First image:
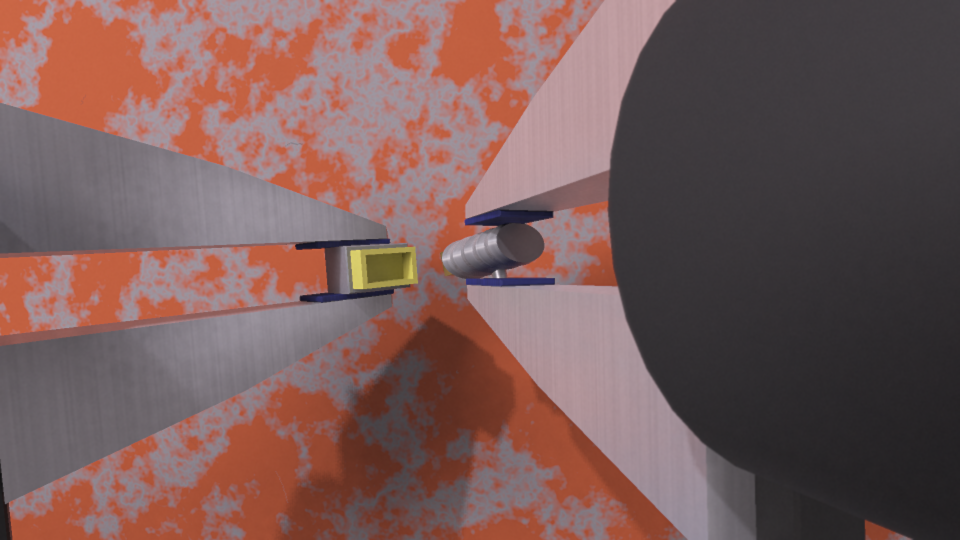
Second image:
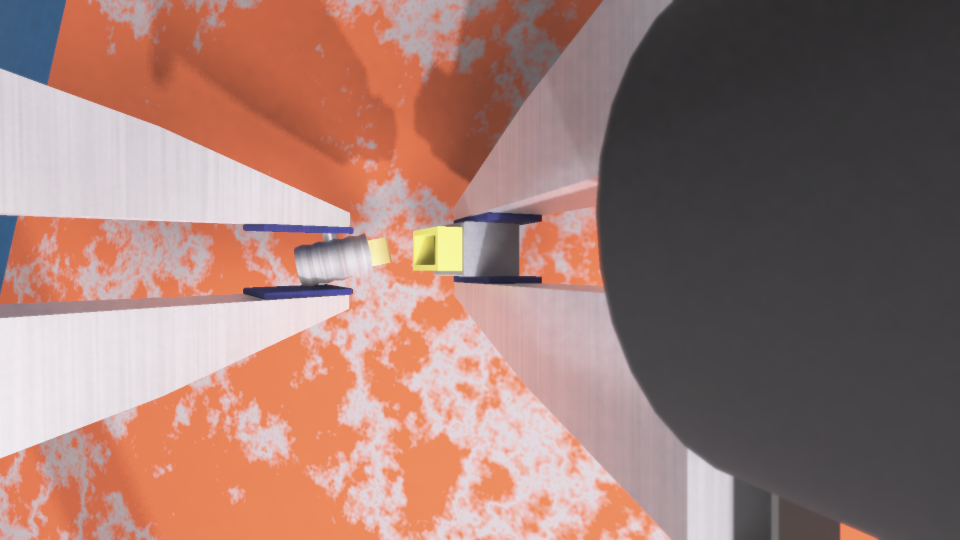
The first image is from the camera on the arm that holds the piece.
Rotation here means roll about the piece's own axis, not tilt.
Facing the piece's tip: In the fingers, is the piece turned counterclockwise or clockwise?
Clockwise
